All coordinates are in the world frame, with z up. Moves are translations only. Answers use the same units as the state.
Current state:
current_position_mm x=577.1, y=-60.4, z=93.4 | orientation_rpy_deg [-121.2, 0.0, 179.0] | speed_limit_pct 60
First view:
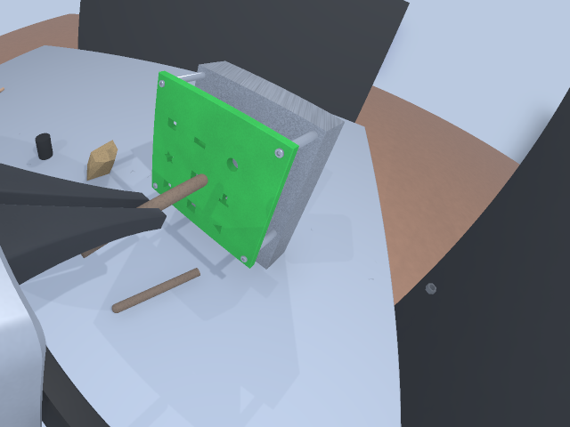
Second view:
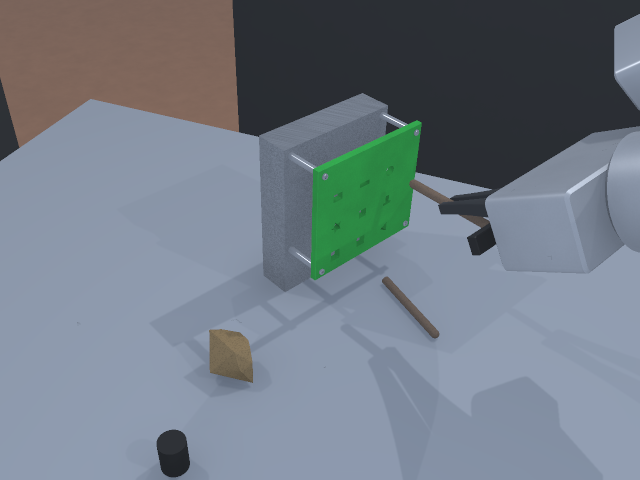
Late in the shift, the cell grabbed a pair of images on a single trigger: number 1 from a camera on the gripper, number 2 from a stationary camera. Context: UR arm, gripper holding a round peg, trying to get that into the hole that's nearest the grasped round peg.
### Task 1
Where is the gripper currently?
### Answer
x=577.1, y=-60.4, z=93.4
